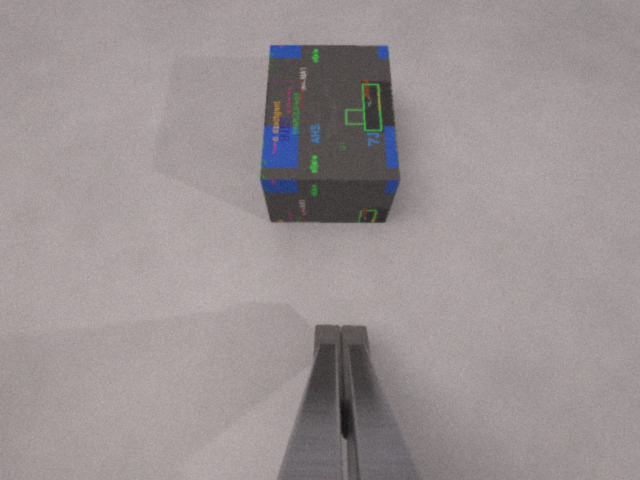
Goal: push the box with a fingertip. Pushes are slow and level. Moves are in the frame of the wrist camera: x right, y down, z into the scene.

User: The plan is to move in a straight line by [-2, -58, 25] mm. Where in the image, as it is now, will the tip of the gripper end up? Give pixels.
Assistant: [331, 194]

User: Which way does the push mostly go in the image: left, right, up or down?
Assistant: up

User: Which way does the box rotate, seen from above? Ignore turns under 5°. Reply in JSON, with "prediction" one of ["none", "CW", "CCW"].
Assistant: {"prediction": "none"}

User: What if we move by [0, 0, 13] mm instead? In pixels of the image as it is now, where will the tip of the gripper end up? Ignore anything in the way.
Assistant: [338, 335]

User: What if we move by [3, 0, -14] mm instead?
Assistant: [351, 355]

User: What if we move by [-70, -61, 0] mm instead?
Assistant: [149, 178]
